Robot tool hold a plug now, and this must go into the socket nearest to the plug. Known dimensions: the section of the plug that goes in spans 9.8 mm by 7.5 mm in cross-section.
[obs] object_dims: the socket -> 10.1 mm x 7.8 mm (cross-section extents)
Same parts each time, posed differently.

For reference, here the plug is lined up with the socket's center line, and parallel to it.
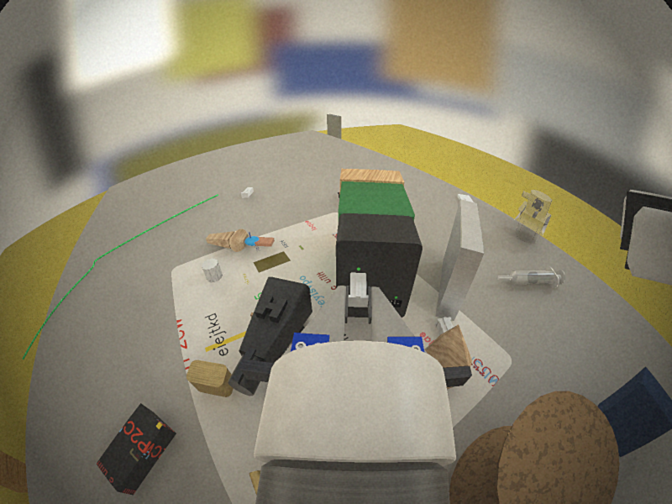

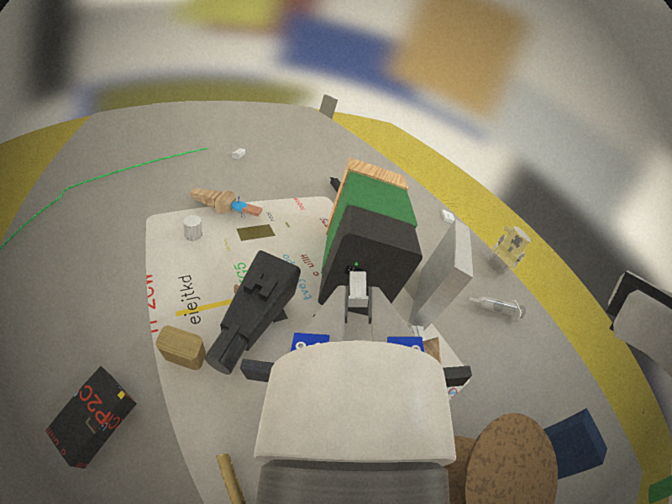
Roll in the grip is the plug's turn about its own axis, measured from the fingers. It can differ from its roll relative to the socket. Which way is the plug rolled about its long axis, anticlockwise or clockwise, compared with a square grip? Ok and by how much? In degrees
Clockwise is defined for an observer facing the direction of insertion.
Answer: 0.0 degrees
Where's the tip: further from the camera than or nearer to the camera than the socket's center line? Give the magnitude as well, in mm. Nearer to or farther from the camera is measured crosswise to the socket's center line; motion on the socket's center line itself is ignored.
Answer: 1 mm further
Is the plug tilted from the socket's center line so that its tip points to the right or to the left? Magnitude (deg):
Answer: 2.1 degrees left
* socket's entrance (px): (352, 271)
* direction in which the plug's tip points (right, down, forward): [0.04, -0.71, 0.70]

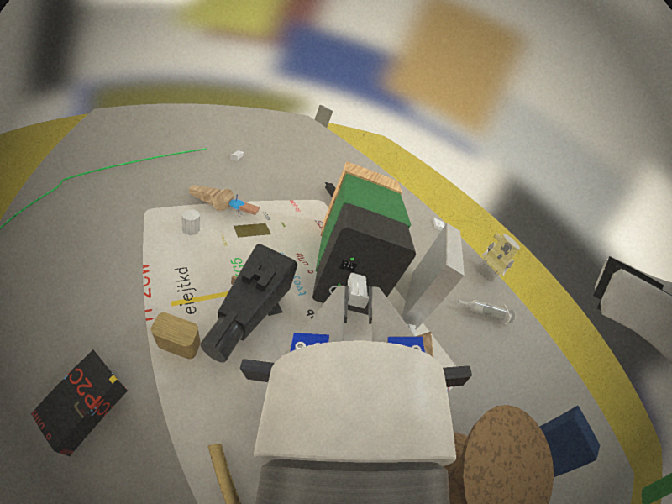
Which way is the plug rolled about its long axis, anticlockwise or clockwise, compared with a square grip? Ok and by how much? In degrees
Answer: 17.9 degrees clockwise
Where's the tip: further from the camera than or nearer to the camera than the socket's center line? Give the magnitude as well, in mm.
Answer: 3 mm further
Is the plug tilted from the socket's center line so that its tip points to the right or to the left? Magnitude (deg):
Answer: 2.4 degrees left
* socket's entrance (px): (348, 266)
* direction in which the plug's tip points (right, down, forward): [0.02, -0.55, 0.83]

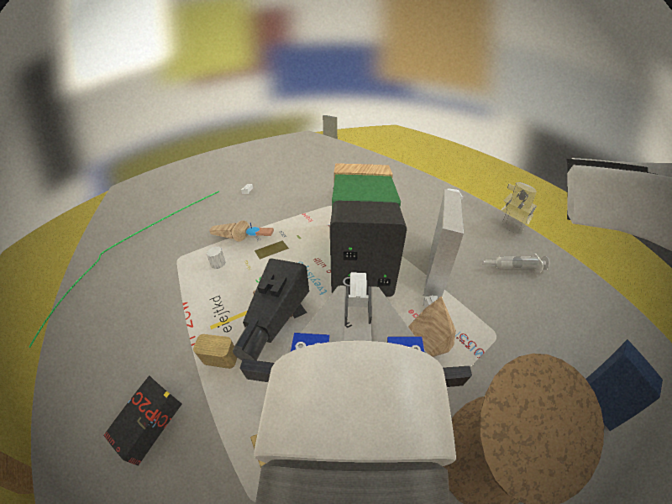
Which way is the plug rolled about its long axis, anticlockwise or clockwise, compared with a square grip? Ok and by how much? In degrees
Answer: 0.8 degrees clockwise
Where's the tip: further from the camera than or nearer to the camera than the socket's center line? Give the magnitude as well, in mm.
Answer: 2 mm nearer
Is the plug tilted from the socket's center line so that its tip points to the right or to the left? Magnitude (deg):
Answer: 0.9 degrees right
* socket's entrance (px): (350, 256)
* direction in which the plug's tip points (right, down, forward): [0.06, -0.64, 0.77]

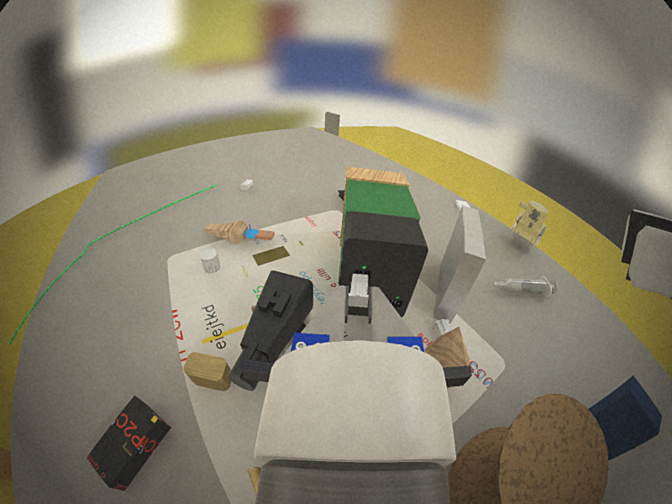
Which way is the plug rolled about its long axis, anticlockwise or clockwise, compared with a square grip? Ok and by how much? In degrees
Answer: 0.2 degrees clockwise
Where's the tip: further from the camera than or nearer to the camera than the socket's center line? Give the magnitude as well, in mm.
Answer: 1 mm further
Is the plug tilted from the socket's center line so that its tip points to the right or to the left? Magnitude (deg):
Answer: 3.6 degrees right
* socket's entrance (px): (362, 275)
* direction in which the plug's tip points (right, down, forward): [0.13, -0.55, 0.82]

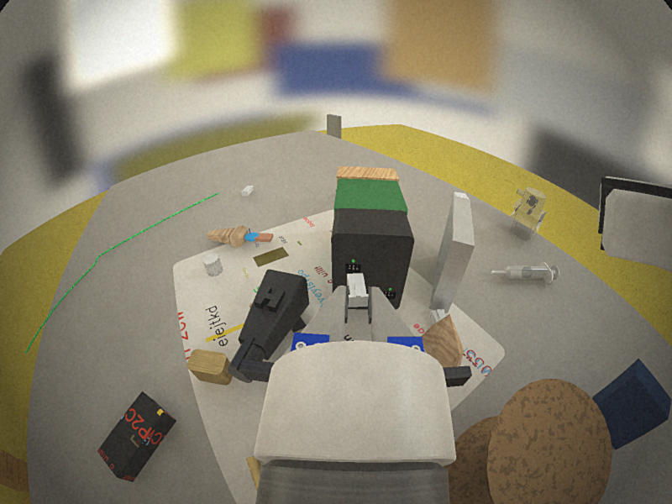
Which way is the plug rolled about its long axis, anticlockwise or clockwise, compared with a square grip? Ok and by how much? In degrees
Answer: 0.1 degrees anticlockwise
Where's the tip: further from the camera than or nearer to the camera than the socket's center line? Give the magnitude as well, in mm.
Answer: 0 mm
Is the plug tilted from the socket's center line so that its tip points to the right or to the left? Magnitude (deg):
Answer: 5.7 degrees left
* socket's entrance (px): (352, 268)
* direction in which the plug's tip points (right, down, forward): [-0.04, -0.60, 0.80]

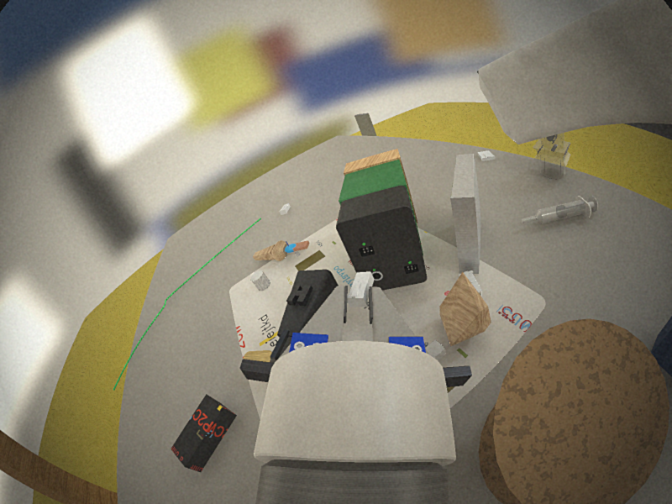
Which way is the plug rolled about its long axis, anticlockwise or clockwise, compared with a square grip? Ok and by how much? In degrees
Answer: 23.3 degrees anticlockwise
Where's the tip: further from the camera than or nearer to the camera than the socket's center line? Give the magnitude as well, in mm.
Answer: 0 mm
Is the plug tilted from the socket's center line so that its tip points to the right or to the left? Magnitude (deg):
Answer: 11.3 degrees right
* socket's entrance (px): (366, 251)
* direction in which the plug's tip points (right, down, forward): [0.31, -0.68, 0.66]

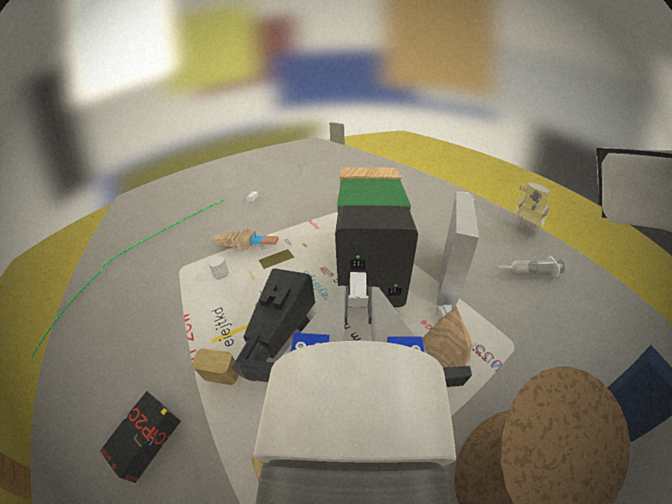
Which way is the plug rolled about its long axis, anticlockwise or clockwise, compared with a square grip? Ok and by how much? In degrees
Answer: 0.0 degrees
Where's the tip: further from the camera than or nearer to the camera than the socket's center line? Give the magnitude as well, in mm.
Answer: 1 mm further
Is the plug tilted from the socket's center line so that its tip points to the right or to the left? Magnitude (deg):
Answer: 0.6 degrees left
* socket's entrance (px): (357, 264)
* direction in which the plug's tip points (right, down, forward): [0.05, -0.66, 0.75]
